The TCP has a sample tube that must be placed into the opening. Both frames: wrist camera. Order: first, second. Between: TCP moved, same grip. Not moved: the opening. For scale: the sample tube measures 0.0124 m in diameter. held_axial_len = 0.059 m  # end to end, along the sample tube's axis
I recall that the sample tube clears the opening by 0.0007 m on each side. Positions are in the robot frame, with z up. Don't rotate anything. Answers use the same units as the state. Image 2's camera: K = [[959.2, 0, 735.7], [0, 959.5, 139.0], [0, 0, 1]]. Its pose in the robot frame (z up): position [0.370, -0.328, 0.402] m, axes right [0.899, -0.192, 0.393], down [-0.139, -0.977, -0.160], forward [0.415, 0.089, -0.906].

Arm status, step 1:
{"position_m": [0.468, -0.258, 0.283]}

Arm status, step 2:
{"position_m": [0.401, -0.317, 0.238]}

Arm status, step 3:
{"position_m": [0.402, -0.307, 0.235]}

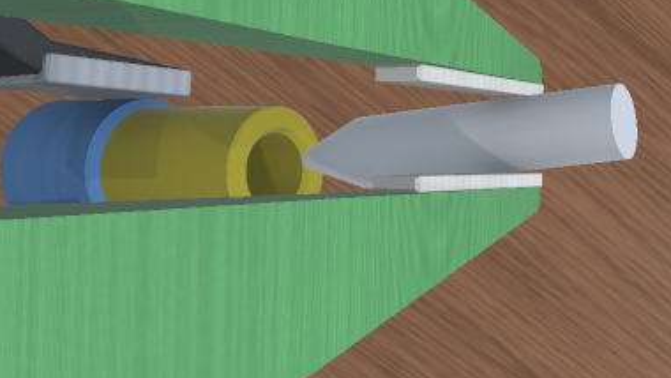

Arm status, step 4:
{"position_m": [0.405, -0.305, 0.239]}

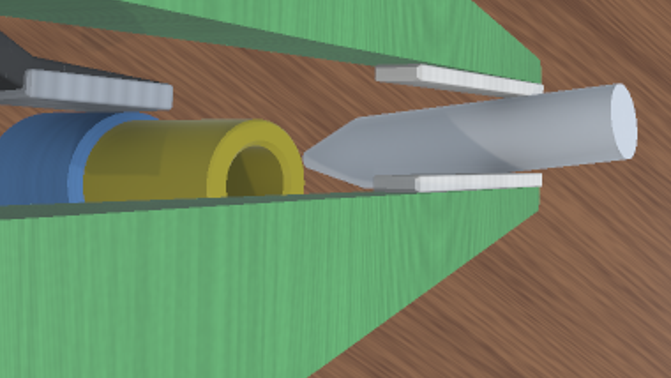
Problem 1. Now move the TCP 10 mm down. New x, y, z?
[0.405, -0.305, 0.229]
